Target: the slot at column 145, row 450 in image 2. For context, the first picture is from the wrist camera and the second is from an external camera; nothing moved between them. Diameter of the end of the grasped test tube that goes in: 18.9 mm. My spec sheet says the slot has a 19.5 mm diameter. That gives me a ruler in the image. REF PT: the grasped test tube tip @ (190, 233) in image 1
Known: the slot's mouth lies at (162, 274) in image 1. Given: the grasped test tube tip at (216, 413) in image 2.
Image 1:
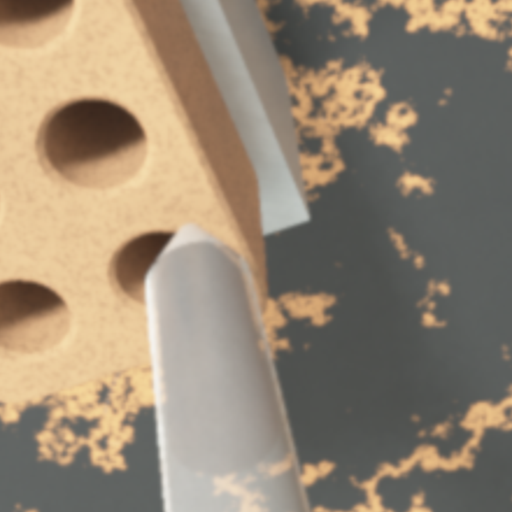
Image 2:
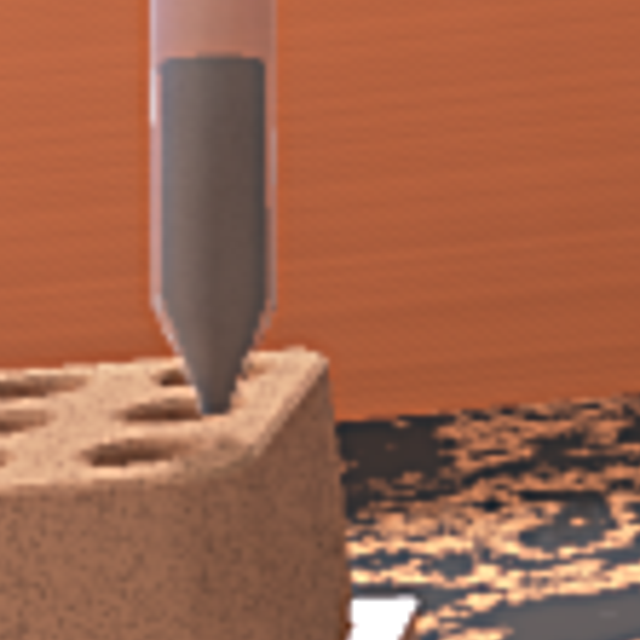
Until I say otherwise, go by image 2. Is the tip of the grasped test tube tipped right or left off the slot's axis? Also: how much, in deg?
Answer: Left, 6°
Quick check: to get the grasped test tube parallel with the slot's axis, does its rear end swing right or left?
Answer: Left
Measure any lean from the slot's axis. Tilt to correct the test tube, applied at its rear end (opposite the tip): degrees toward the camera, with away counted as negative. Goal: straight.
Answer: -3°
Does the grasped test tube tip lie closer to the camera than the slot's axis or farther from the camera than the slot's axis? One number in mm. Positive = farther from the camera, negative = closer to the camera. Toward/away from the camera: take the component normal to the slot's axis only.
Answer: 6.9
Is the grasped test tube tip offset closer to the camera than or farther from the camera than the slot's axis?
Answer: Farther
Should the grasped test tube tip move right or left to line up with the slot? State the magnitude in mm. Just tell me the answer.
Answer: Left, 11.5 mm
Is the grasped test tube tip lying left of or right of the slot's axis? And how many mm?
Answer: Right, 11.5 mm
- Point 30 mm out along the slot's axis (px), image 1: (155, 375)
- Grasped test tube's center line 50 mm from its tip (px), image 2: (212, 92)
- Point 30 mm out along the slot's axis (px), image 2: (123, 256)
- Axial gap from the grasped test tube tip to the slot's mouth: 3.2 mm
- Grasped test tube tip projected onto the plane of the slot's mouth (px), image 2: (218, 433)
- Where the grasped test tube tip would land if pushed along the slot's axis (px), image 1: (190, 224)
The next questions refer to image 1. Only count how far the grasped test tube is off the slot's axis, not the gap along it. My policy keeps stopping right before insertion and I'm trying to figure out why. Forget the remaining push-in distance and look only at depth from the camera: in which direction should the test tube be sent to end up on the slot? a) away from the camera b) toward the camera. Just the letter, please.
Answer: a
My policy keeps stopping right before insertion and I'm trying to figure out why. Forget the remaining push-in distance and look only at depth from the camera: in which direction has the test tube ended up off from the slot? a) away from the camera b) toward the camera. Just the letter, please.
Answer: b
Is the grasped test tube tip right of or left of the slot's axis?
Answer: Right
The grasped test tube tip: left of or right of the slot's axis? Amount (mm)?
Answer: Right, 5.1 mm
